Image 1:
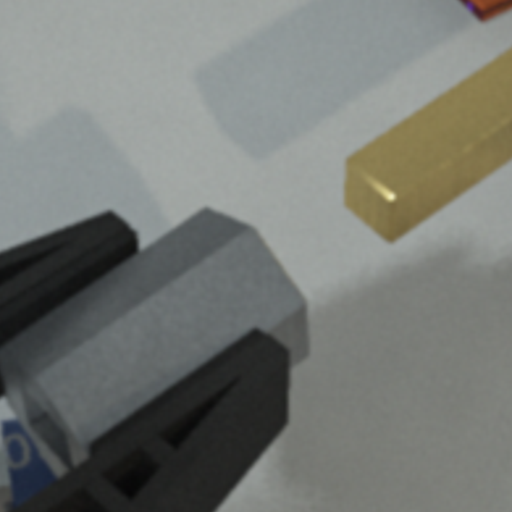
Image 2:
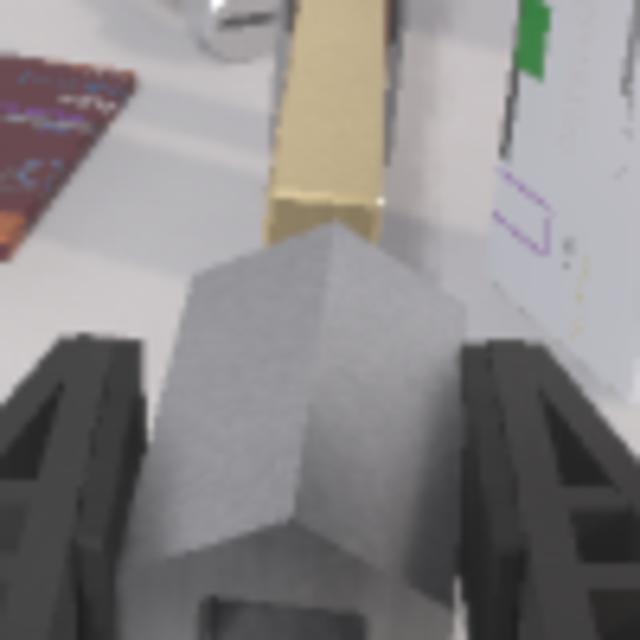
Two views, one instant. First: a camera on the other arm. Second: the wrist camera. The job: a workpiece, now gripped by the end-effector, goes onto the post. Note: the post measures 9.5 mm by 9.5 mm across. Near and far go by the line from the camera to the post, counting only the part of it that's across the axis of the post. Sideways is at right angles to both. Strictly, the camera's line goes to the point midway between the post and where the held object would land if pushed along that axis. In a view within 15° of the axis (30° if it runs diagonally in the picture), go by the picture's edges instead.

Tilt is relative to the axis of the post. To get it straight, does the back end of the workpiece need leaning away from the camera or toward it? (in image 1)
Toward the camera
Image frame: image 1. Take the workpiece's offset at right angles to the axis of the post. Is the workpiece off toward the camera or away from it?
toward
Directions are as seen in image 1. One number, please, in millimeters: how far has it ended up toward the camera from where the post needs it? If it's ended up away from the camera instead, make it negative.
+1.5 mm
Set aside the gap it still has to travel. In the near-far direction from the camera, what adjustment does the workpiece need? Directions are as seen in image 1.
Move it farther from the camera.
